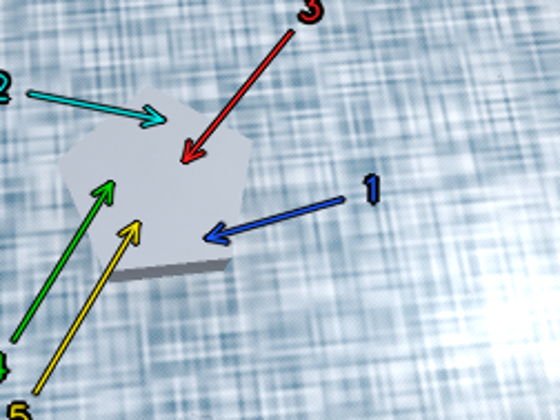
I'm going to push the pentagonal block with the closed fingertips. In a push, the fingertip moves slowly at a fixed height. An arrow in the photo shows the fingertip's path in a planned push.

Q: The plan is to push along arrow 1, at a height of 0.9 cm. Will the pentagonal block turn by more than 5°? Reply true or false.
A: true
